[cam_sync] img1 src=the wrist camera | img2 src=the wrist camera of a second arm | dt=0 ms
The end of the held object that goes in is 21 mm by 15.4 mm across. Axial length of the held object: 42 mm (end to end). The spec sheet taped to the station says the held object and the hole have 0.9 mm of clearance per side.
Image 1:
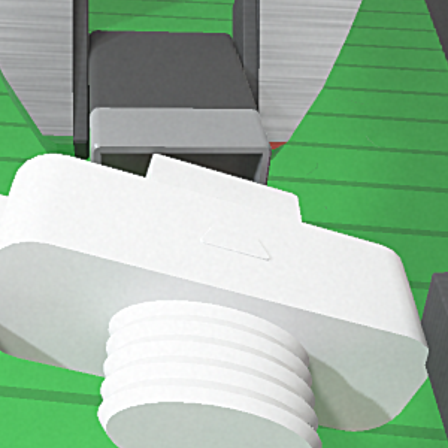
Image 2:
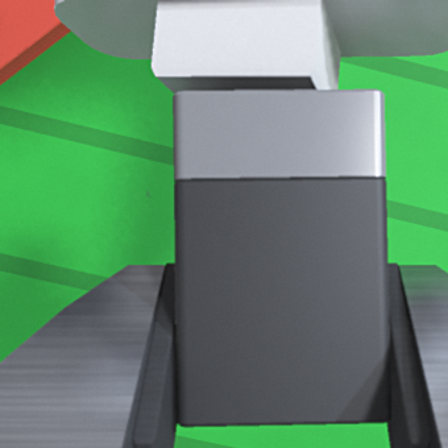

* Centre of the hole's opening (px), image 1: (179, 204)
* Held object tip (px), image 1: (208, 215)
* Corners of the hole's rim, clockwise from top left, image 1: (100, 152), (263, 153), (249, 250), (102, 252)
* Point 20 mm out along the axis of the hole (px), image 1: (194, 292)
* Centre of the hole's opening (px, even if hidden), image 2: (278, 116)
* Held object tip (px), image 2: (247, 98)
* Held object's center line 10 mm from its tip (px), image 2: (254, 24)
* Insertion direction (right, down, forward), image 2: [0.02, 1.00, -0.03]
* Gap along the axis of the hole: 2.6 mm
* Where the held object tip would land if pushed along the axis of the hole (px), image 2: (248, 117)
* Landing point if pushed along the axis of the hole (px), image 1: (206, 205)
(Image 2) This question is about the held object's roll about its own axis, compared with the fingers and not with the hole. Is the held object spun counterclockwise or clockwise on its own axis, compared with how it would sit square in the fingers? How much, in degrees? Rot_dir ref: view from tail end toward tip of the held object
20° clockwise
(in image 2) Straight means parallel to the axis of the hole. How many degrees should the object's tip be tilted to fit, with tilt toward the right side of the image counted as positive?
6°
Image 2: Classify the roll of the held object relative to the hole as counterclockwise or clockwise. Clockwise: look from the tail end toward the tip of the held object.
Clockwise
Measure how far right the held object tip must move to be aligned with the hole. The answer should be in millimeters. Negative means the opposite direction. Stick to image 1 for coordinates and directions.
-3.8
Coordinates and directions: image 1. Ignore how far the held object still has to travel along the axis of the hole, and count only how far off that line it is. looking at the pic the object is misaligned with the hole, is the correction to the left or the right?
to the left
